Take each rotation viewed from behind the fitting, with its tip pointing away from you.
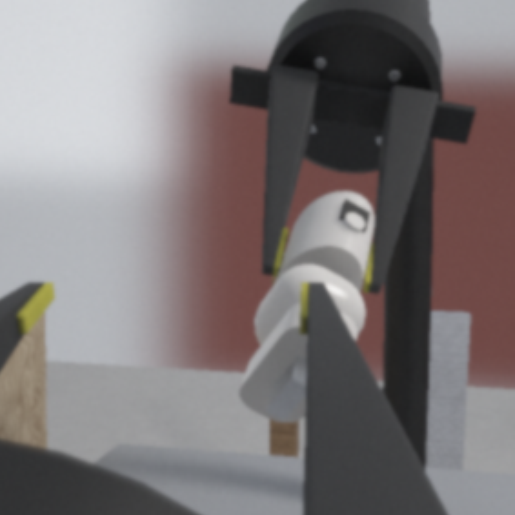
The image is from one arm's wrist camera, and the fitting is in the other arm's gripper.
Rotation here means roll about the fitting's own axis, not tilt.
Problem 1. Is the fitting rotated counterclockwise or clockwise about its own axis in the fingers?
Counterclockwise
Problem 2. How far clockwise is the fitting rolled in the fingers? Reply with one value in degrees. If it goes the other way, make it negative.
-21
